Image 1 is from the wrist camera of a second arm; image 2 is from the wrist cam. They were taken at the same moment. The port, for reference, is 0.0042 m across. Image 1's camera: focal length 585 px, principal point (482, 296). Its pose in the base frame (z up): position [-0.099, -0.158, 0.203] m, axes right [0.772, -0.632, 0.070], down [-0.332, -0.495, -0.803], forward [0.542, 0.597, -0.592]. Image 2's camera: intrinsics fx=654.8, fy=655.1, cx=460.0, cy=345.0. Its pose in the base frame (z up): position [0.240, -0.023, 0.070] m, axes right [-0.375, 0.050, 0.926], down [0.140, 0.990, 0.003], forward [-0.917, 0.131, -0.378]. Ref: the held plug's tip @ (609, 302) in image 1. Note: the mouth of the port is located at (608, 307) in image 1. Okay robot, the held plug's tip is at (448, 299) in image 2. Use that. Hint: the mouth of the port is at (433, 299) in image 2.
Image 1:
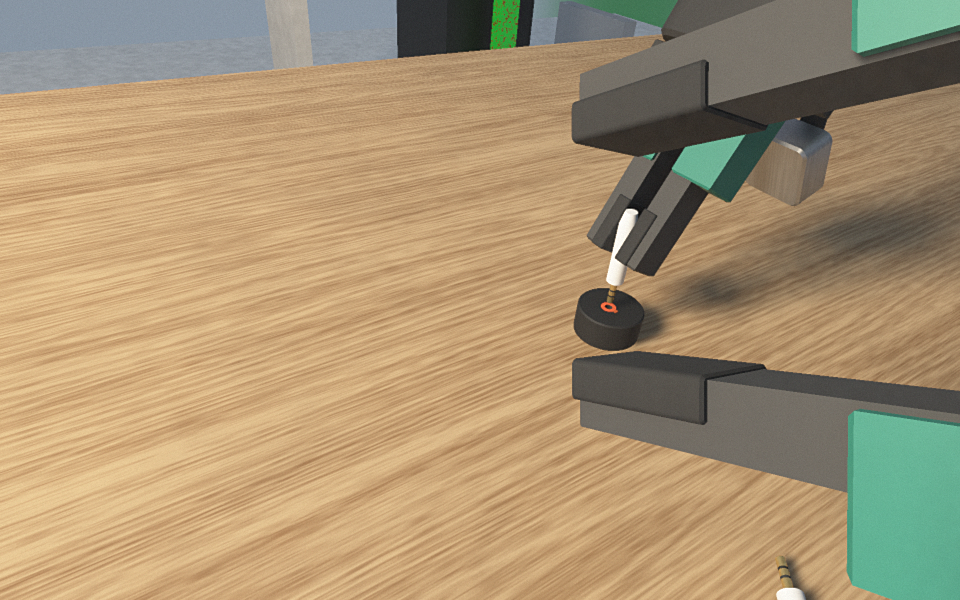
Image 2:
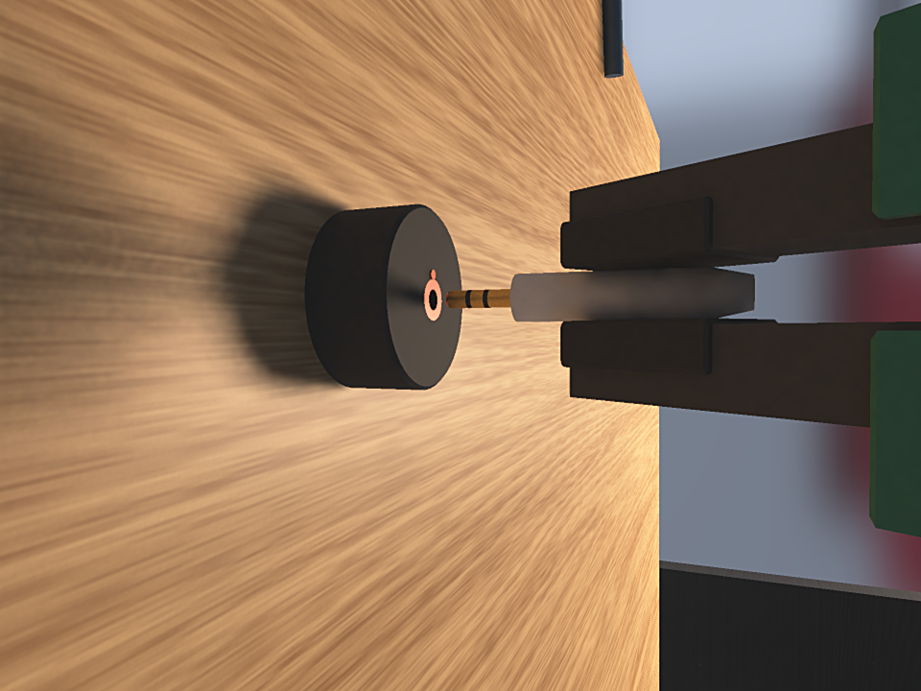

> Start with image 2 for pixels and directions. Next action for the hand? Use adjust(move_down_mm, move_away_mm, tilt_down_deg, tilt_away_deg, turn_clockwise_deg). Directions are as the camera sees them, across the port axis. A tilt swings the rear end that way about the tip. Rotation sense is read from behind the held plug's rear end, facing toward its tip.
adjust(0.0, 0.1, 0, 0, 0)
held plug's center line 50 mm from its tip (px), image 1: (629, 219)
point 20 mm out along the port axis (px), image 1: (616, 276)
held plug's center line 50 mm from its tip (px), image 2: (724, 293)
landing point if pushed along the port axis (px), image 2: (432, 300)
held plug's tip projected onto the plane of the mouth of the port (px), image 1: (608, 306)
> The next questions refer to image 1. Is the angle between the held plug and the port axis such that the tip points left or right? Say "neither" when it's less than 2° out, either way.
neither
